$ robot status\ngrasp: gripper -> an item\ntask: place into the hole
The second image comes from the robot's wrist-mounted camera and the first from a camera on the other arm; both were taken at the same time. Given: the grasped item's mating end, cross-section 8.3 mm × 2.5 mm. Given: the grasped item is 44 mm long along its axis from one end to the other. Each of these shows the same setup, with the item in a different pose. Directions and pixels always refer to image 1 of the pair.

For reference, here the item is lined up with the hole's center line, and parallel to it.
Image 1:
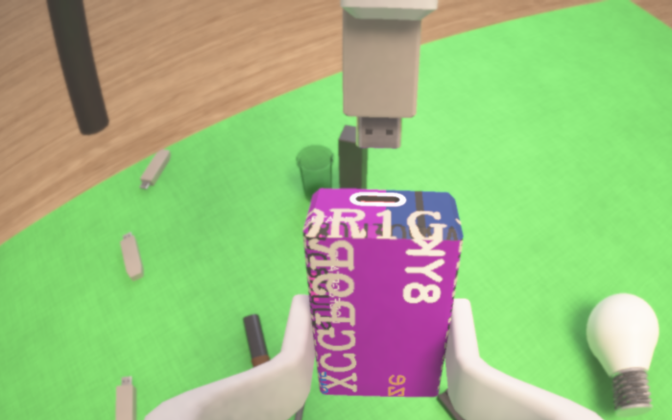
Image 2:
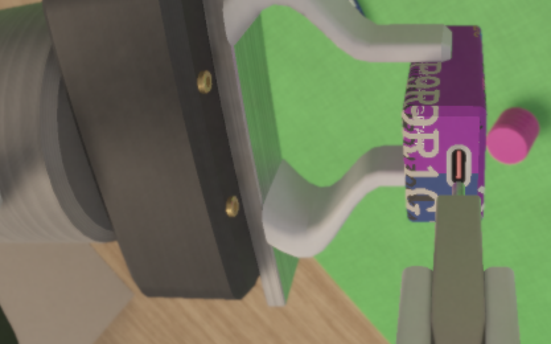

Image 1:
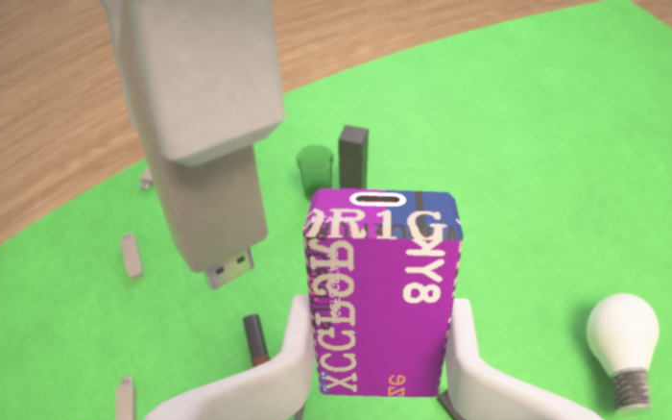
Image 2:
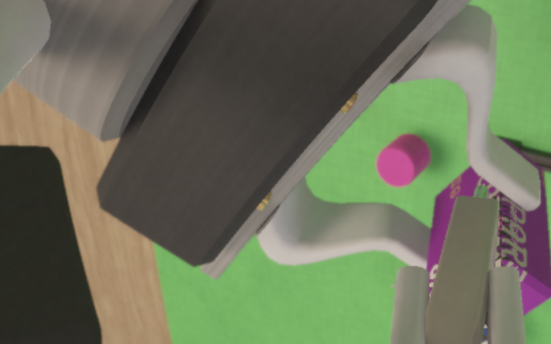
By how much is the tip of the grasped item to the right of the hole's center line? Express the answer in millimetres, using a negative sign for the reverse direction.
-26
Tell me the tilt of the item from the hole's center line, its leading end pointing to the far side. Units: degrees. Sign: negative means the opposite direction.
7
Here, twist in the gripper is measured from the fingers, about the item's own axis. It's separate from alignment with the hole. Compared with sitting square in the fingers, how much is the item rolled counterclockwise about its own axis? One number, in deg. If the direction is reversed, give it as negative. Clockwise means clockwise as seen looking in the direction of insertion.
0
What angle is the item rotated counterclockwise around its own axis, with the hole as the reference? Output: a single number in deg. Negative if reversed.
41
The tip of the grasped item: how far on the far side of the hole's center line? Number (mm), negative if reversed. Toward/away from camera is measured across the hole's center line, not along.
-21
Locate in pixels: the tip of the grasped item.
(231, 276)
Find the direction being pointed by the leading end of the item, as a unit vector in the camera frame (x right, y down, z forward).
[-0.03, 0.68, 0.73]

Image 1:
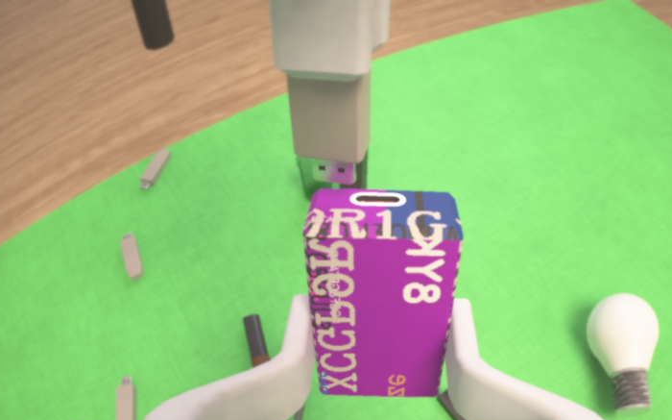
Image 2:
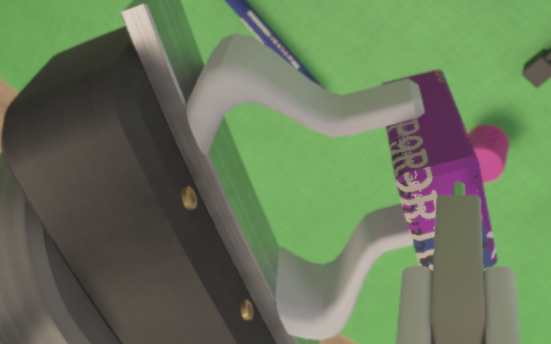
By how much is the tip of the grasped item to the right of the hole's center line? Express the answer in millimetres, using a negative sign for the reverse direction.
-8
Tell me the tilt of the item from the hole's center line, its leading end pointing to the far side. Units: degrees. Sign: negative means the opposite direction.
10
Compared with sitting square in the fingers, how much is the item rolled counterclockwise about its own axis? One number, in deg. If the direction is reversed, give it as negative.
0
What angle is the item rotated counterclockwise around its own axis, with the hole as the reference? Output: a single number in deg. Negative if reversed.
-10
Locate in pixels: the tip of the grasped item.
(334, 179)
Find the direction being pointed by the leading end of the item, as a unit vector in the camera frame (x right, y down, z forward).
[-0.04, 0.64, 0.77]

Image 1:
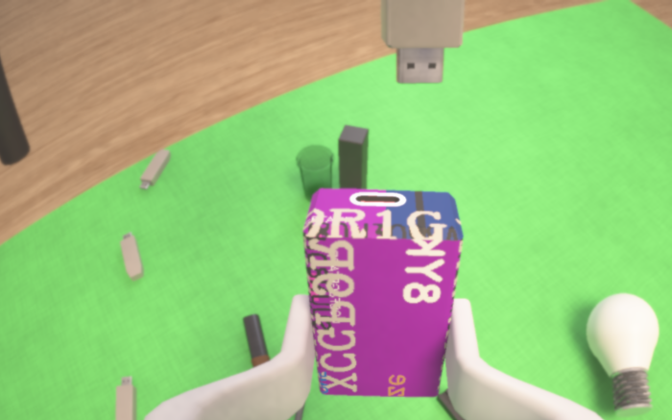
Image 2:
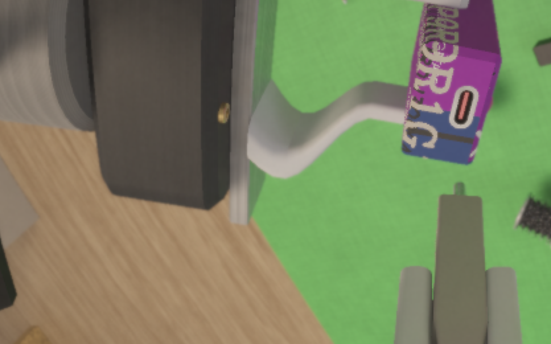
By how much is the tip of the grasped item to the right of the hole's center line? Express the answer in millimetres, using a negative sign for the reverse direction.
7
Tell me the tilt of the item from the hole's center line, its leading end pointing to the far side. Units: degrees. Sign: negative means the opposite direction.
1
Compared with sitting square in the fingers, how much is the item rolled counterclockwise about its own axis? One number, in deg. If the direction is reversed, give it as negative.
-4
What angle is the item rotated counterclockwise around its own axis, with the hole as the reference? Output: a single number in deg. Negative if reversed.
8
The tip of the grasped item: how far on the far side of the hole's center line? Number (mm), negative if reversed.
0
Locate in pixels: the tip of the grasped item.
(419, 82)
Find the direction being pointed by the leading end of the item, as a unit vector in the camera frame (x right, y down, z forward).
[0.00, 0.76, 0.66]

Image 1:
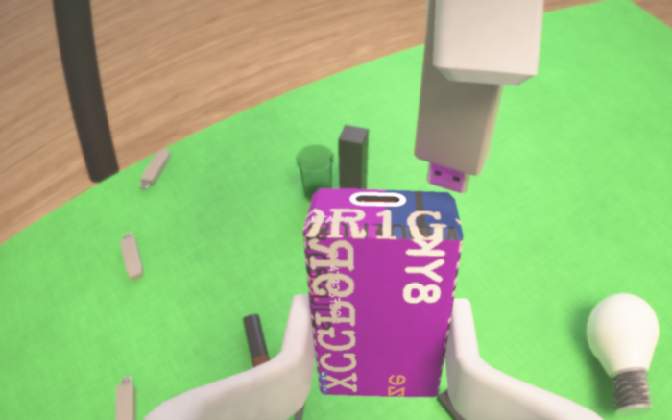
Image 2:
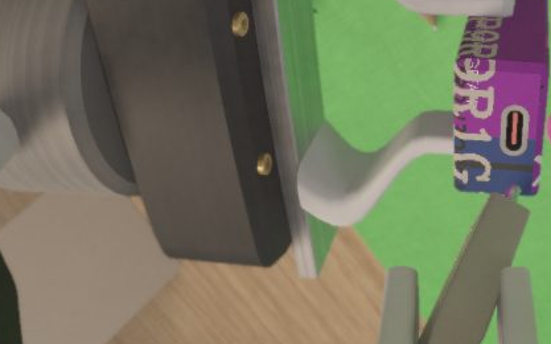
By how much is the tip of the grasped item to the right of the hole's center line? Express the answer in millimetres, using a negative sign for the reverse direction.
13
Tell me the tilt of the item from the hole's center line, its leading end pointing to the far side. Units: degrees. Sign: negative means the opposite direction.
11
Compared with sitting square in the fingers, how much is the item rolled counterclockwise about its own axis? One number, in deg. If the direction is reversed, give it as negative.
-22
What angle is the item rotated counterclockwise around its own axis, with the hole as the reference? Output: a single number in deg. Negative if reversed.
-22
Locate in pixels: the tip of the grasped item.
(446, 186)
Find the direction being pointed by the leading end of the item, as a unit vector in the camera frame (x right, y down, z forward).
[-0.05, 0.63, 0.78]

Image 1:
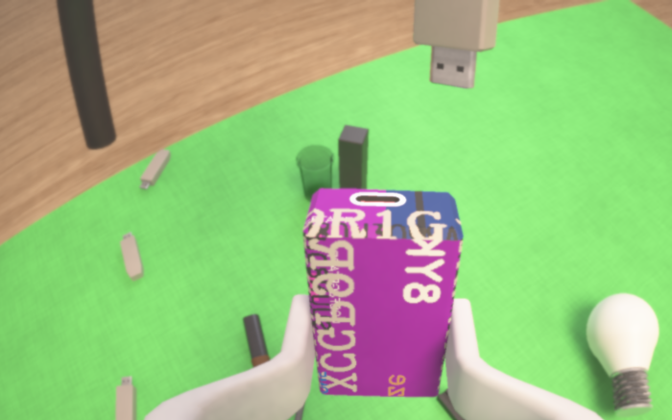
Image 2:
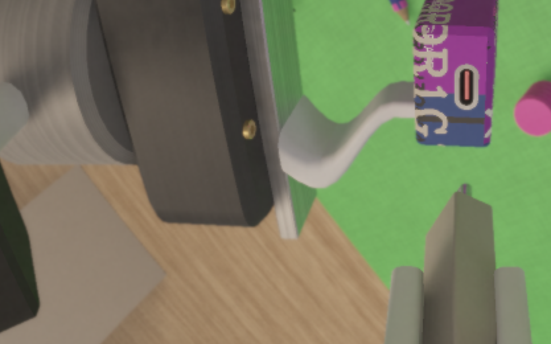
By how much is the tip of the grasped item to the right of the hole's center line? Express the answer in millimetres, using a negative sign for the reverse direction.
12
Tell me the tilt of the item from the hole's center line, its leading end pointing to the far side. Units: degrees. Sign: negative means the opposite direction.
-4
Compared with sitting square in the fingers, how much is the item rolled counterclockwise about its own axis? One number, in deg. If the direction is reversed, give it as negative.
-28
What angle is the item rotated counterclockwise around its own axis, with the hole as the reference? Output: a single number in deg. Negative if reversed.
-28
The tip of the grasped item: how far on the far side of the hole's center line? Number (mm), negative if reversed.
1
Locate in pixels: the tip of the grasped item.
(451, 85)
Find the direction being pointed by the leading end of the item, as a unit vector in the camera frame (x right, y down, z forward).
[-0.03, 0.81, 0.58]
